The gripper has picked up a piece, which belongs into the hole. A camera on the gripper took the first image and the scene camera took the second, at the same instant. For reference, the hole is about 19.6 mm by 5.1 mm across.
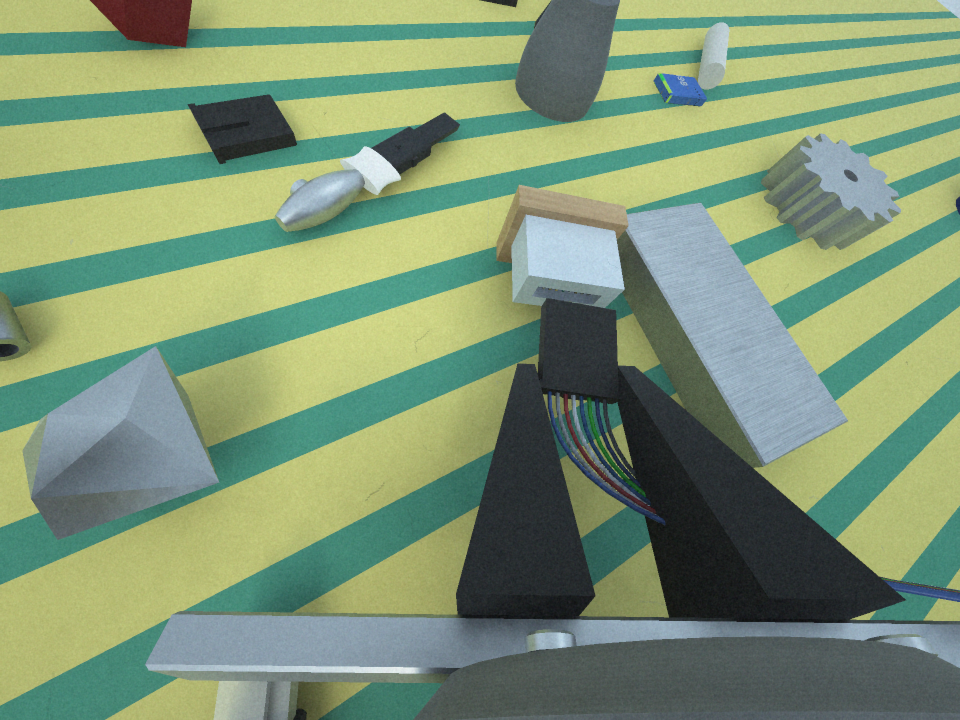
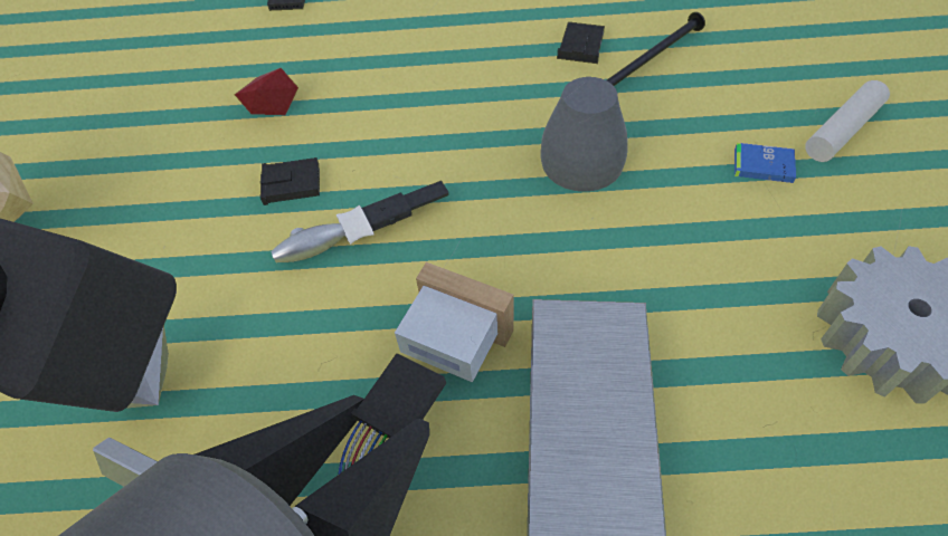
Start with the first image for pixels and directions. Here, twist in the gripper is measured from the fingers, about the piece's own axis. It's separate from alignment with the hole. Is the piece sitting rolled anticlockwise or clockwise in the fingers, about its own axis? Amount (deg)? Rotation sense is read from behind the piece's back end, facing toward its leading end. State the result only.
Clockwise, 7°
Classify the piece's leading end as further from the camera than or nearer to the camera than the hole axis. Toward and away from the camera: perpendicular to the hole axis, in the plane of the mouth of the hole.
Nearer
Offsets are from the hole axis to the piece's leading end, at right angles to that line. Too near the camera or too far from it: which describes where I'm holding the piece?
Too near the camera.
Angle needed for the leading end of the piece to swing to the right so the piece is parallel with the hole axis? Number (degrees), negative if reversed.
-6
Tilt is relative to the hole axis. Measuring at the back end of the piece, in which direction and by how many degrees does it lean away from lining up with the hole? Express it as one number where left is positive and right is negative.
+6°
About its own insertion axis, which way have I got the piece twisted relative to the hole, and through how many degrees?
Counterclockwise, through 4 degrees.
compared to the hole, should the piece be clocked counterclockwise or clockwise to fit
clockwise
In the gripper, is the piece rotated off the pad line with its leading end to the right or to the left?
Right
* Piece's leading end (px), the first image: [578, 307]
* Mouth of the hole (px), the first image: [566, 296]
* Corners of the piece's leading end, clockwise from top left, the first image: [546, 297], [616, 309], [607, 317], [541, 305]
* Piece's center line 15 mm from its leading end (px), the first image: [577, 359]
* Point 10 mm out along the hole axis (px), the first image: [569, 326]
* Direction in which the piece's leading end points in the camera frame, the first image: [0.11, -0.93, 0.36]
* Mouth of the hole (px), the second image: [433, 357]
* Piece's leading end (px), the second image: [421, 367]
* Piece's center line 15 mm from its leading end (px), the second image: [396, 405]
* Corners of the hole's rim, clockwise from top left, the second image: [407, 343], [459, 365], [460, 371], [409, 350]
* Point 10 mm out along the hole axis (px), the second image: [419, 382]
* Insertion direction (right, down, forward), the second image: [0.43, -0.75, 0.50]
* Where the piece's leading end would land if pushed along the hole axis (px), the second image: [431, 349]
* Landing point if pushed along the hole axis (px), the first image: [575, 284]
